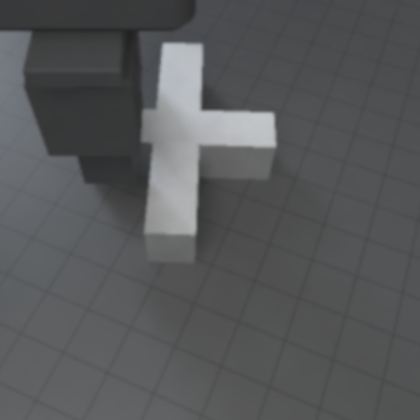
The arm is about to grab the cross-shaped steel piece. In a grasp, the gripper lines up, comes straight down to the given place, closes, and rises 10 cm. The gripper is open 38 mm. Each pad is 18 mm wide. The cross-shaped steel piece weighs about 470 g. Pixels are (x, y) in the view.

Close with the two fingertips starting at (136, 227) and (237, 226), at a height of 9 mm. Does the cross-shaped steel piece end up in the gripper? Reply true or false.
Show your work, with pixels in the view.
Way in: clear.
The fingers overlap it by 12 mm from their tips.
Width at the pads: 17 mm
Once gripped, the pads press on it head-on.
Weight: about 470 g
Center of mass: (177, 143), 39 mm horizontally from the middle of where it's gripped
The pads can hold that.
Answer: true
